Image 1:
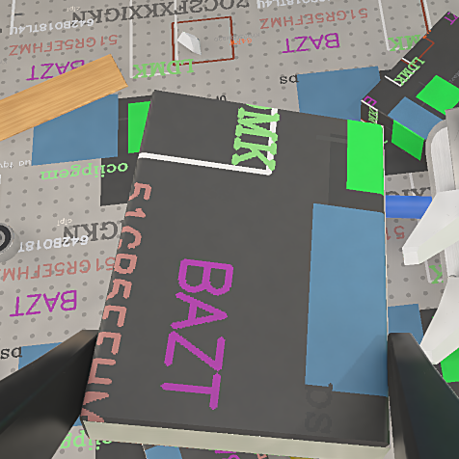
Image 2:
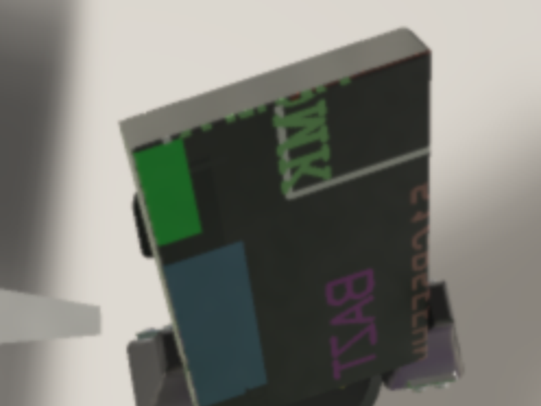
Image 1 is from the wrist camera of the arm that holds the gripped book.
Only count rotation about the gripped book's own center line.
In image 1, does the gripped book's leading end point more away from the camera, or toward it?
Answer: away

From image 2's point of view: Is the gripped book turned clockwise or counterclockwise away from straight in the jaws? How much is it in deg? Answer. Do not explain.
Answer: 11° counterclockwise
